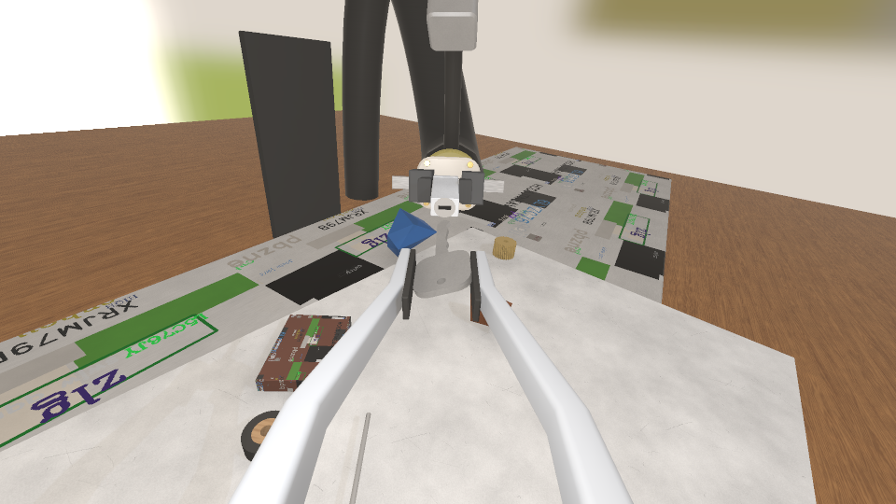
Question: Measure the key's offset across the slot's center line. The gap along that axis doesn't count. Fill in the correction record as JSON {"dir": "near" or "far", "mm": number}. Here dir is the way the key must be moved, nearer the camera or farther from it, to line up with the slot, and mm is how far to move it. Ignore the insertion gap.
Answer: {"dir": "far", "mm": 3.8}
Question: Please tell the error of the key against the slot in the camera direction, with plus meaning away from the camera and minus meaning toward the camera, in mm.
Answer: -3.8 mm
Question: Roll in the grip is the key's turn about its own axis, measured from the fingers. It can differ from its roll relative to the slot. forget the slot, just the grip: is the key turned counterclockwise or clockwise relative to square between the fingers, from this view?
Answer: counterclockwise
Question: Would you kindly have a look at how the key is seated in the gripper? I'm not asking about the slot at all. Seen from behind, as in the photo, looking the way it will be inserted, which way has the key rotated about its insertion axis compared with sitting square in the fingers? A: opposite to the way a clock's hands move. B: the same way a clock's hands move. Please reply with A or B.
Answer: A
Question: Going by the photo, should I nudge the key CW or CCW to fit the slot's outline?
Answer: Nudge it 19° CW.
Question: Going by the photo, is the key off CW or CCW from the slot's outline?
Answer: It's off 19° CCW.
